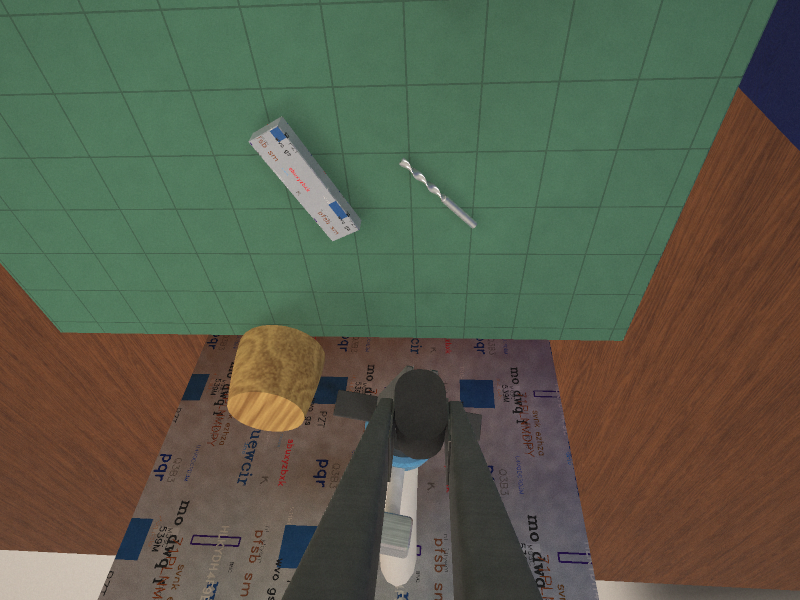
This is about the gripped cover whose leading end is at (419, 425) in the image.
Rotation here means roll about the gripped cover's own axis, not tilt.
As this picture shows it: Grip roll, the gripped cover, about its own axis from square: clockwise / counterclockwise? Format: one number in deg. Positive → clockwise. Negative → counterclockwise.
-4
